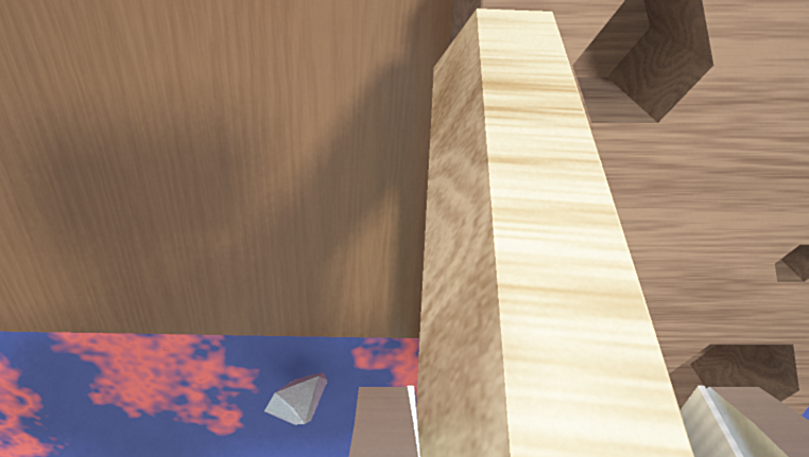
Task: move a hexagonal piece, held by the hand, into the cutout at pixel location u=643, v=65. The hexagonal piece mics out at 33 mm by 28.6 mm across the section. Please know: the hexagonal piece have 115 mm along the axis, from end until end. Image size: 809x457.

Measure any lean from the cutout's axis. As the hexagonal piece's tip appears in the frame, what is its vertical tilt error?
Tip tilted up

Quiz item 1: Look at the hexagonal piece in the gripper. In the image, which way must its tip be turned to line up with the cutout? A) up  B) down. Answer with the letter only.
B

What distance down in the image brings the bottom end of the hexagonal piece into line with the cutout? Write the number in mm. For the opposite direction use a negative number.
1

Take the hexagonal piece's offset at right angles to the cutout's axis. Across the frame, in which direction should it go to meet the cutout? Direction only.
right
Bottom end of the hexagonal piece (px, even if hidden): (502, 68)
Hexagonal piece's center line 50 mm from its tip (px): (519, 200)
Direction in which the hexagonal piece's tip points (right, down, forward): [0.12, -0.71, 0.69]
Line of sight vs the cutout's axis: 31.4 degrees
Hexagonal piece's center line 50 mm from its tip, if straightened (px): (565, 163)
